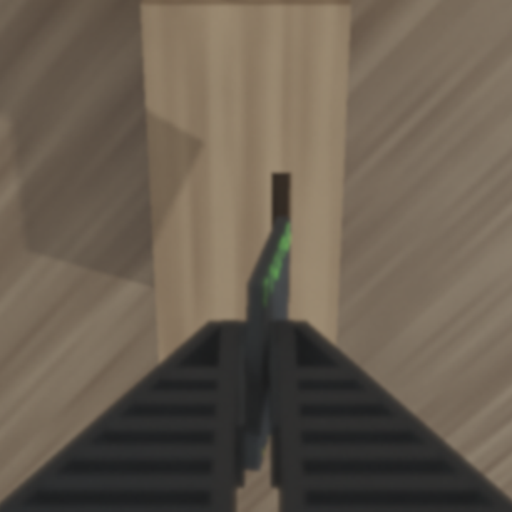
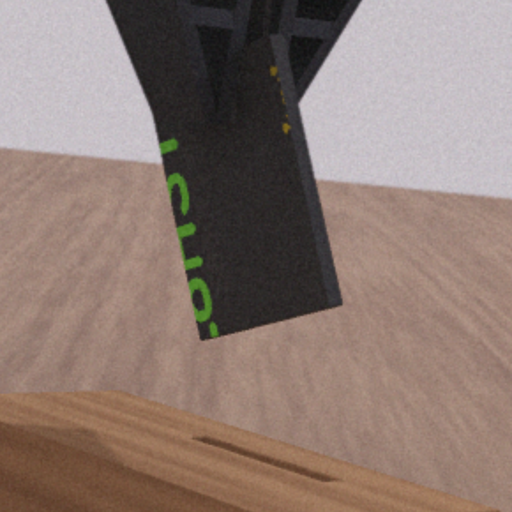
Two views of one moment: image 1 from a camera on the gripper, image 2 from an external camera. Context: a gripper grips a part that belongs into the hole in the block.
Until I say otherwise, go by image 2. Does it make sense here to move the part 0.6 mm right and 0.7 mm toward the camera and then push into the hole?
Not yet. Swing the part's back end 18.1° right and 9.2° toward the camera, pivoting on its leading end. Then make that move, and guide it straight in.
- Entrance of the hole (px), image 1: (280, 239)
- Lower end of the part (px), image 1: (282, 294)
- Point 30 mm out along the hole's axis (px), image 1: (284, 364)
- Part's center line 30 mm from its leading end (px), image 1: (255, 373)
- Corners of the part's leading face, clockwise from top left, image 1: (277, 216), (291, 216), (287, 372), (273, 371)
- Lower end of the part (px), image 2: (269, 323)
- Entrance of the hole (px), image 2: (261, 457)
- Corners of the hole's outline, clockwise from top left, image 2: (184, 436), (204, 435), (342, 480), (322, 481)
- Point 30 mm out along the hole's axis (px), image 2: (286, 203)
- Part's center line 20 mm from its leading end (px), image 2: (233, 158)
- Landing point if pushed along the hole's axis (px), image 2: (256, 455)
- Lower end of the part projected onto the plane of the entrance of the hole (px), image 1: (280, 234)
